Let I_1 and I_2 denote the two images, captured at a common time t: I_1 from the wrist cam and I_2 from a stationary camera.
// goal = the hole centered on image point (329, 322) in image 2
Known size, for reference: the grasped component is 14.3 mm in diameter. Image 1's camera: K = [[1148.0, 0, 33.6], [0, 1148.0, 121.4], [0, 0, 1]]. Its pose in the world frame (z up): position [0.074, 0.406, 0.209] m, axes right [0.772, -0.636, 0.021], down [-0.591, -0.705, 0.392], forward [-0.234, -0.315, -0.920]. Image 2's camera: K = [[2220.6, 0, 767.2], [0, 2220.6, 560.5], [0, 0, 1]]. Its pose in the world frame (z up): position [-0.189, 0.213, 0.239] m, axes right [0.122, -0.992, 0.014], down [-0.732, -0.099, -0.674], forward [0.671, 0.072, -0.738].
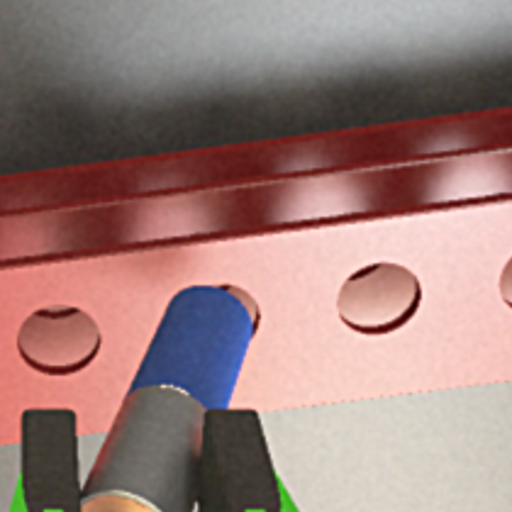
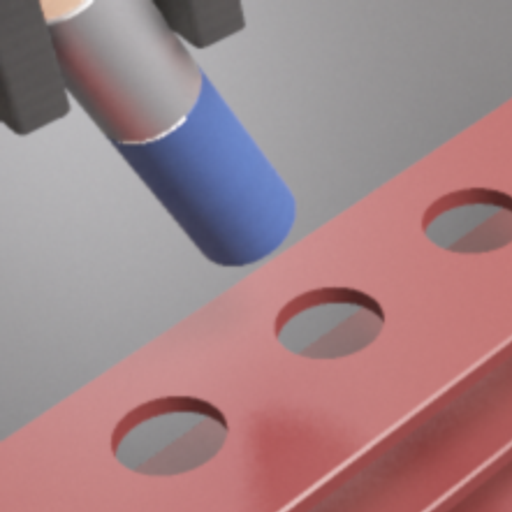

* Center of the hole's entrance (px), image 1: [218, 320]
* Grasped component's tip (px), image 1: [209, 321]
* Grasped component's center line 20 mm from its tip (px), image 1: [179, 395]
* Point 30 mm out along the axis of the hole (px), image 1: [251, 428]
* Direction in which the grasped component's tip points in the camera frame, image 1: [0.35, -0.39, 0.85]
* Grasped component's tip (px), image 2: [246, 222]
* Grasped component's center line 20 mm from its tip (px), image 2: [176, 132]
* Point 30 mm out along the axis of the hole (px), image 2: [298, 143]
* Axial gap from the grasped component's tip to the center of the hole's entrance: 1.44 cm
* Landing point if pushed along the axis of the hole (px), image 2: [263, 305]
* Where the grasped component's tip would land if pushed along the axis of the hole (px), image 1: [195, 276]
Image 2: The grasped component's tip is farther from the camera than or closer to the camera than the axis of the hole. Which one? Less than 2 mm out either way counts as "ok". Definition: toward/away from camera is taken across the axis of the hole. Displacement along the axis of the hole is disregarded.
Farther
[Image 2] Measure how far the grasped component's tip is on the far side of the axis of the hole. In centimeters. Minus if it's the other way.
+0.58
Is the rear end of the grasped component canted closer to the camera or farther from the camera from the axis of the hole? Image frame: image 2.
Closer
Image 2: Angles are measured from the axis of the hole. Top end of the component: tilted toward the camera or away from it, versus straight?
Toward
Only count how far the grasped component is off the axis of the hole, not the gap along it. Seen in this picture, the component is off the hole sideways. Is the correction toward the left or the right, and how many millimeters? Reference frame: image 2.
Toward the right, 8.3 mm
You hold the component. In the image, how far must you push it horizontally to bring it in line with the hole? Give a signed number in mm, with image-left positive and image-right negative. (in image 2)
-8.3 mm
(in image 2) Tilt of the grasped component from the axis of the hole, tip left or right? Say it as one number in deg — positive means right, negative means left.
+18
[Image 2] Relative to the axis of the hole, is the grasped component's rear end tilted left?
Yes
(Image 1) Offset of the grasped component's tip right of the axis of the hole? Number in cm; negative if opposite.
-0.16
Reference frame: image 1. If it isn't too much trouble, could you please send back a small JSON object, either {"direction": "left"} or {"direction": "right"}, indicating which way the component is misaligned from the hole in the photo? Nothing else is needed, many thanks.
{"direction": "left"}
